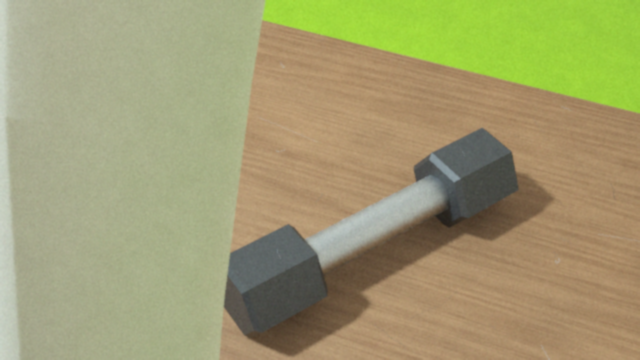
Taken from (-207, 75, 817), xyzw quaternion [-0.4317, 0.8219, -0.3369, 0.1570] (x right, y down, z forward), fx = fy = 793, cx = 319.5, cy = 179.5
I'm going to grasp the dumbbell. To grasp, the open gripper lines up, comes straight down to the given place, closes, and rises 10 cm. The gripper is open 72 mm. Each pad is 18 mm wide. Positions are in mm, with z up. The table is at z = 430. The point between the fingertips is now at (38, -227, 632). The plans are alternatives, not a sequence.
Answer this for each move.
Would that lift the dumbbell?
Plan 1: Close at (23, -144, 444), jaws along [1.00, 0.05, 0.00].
Yes.
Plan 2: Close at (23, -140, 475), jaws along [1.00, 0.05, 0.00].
No.
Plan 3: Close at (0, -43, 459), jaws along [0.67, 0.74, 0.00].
No.
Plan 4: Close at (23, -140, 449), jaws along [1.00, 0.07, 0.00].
Yes.
